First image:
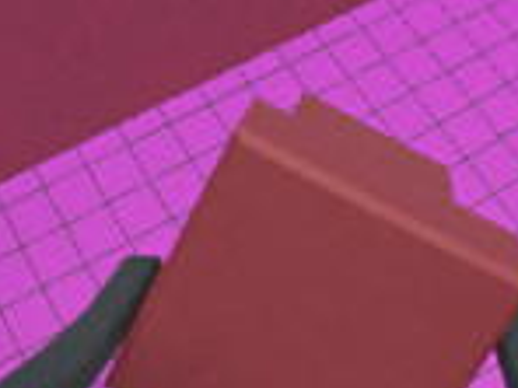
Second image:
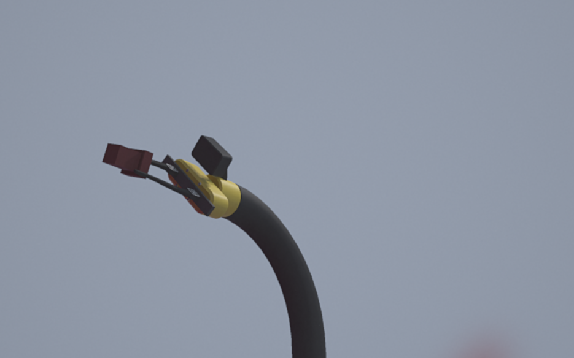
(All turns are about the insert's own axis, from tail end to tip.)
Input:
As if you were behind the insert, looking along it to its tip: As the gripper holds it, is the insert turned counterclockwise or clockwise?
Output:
clockwise
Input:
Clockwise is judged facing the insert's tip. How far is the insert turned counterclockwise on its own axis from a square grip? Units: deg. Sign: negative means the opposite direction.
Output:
29
